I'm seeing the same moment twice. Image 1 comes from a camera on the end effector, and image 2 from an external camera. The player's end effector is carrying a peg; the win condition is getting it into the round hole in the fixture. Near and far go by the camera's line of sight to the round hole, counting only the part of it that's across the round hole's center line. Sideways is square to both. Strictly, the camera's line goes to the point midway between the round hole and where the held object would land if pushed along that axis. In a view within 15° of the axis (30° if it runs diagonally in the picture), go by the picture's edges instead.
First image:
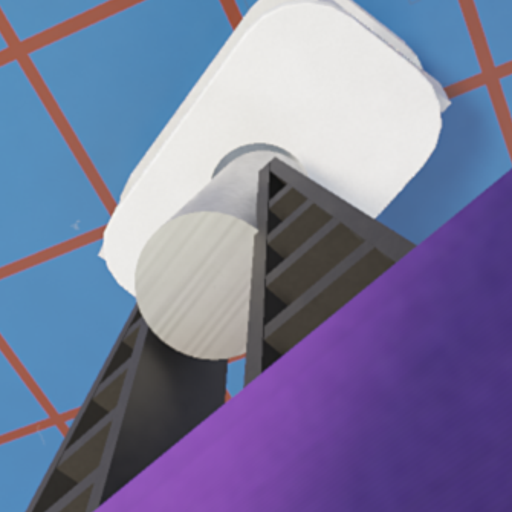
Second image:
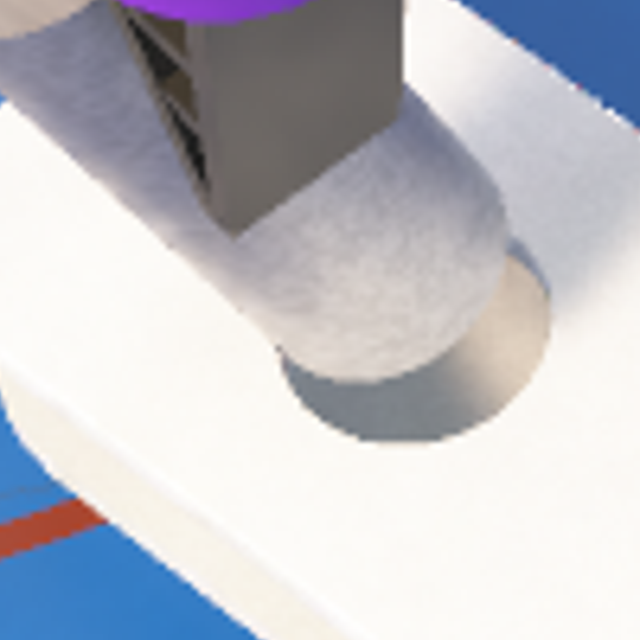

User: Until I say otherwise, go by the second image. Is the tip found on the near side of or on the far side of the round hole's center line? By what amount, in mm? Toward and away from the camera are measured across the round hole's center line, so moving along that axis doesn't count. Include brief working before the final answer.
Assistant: The second image: tip at [380, 255], round hole at [414, 324]
The first image: tip at [263, 201], round hole at [260, 189]
Let g be the gap along the axis, d the offset away from the second image's camera, and s the offset to the right in the second image
s ≈ -0.8 mm
In the second image it looks 6.6 mm out along the axis: 0.52 g + 0.85 d = 6.6
In the first image it looks 2.7 mm out along the axis: 0.42 g - 0.43 d + 0.8 s = 2.7
Solving: g = 9.8 mm, d = 1.8 mm
Answer: Far side, 1.8 mm

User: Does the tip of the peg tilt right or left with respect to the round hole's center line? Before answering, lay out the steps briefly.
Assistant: Tip at [380, 255]
10 mm back along its center line: [331, 207]
If it were straight, that would be at [360, 195]
The difference has a component of 30.5 px left
At about 11.85 px/mm, that's 30.5 / 11.85 = 2.6 mm
Its tail end leans asin(2.6 / 10) = 15° that way, so its tip points right
Answer: Right
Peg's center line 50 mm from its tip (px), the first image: [226, 261]
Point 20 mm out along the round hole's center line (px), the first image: [256, 227]
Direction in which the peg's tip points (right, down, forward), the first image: [0.10, -0.23, 0.97]
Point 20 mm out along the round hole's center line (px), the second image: [374, 207]
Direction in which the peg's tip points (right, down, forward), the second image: [0.26, 0.37, 0.89]
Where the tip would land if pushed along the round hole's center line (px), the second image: [399, 311]
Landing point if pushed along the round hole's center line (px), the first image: [265, 184]
